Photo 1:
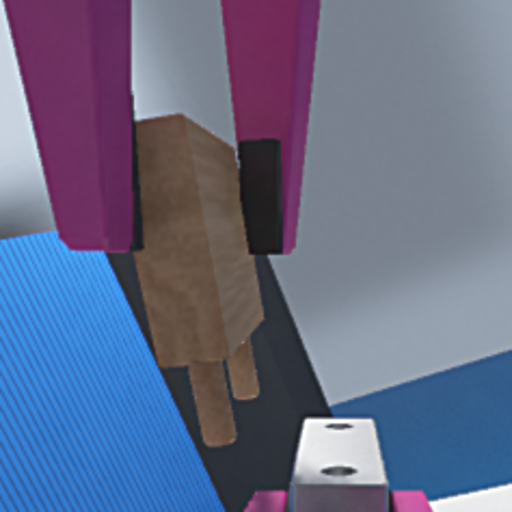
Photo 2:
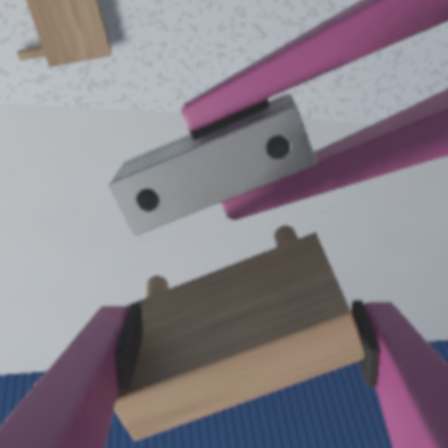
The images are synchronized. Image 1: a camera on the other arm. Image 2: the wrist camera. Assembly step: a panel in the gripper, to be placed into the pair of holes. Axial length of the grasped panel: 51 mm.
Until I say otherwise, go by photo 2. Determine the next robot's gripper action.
Swing the panel's back end 6.4° to the left and 5.7° nearer to the camera, pivoting on its leading end. Move the panel 4.5 mm to the left and 20.9 mm nearer to the camera. Then slide it straight in.
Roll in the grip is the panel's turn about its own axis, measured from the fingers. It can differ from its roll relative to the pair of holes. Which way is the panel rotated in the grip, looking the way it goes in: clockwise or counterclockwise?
counterclockwise
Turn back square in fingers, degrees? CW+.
+20.2°
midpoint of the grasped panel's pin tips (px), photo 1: [235, 417]
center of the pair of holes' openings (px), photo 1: [339, 445]
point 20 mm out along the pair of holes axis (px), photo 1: [339, 339]
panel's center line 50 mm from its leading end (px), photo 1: [181, 141]
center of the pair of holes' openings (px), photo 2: [211, 174]
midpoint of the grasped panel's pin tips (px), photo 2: [220, 259]
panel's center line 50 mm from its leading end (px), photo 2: [238, 378]
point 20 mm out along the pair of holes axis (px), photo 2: [208, 196]
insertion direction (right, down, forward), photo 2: [0.01, -0.43, 0.90]
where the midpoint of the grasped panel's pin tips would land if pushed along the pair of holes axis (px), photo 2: [220, 253]
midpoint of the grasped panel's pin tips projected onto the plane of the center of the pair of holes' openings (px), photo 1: [236, 438]
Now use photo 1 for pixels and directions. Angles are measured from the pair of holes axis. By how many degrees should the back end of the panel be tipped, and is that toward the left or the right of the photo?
8.3°, toward the right.
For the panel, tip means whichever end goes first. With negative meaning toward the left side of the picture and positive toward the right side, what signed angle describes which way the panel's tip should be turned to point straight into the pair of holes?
-8.3°
